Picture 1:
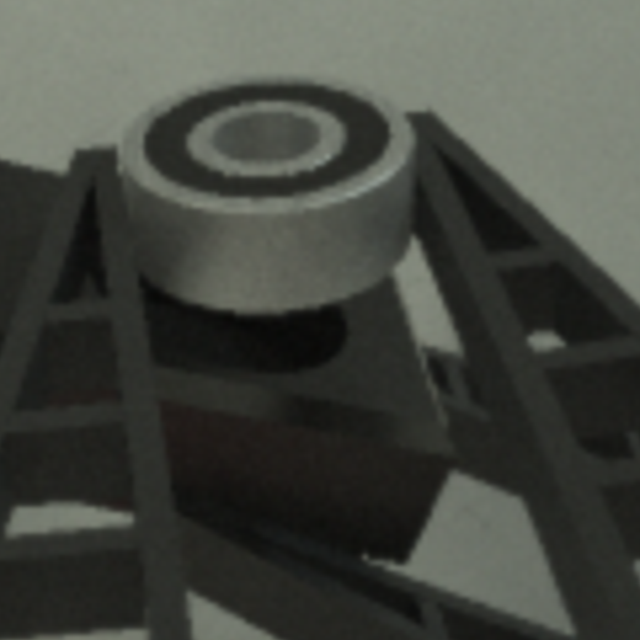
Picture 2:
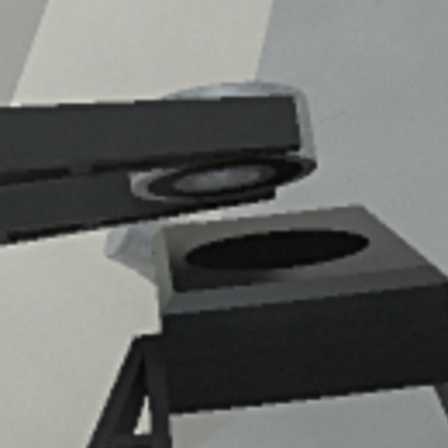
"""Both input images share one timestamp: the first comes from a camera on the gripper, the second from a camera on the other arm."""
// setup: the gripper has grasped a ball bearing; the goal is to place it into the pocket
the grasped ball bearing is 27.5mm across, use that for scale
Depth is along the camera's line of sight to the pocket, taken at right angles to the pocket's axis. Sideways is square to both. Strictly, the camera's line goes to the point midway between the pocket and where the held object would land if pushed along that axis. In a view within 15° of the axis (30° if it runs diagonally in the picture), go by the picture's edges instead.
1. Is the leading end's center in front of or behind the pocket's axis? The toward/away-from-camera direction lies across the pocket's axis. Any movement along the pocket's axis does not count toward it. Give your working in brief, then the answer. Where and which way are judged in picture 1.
Picture 1: leading end at (270, 233), pocket at (219, 293)
Picture 2: leading end at (224, 179), pocket at (276, 248)
Let g be the gap along the axis, d the offset away from picture 1's camera, and s the offset to the right in picture 1
s ≈ 2.7 mm
In picture 1 it looks 7.0 mm out along the axis: 0.88 g + 0.47 d = 7.0
In picture 2 it looks -6.6 mm across the axis (right is positive): 0.98 d - 0.17 s = -6.6
Solving: g = 11.3 mm, d = -6.3 mm
Answer: In front
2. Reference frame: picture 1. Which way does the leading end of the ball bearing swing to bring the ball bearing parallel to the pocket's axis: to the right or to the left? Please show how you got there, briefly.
Leading end at (270, 233)
10 mm back along its center line: (266, 141)
If it were straight, that would be at (303, 142)
The difference has a component of 35.2 px to the left
At about 10.61 px/mm, that's 35.2 / 10.61 = 3.3 mm
Its back end leans asin(3.3 / 10) = 19° that way, so its leading end points to the right
Answer: Left
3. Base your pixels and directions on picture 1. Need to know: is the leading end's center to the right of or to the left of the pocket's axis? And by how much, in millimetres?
2.7 mm right
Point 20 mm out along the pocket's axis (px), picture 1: (281, 121)
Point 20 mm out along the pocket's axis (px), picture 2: (264, 114)
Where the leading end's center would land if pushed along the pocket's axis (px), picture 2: (232, 254)
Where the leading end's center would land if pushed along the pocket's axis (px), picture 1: (233, 330)
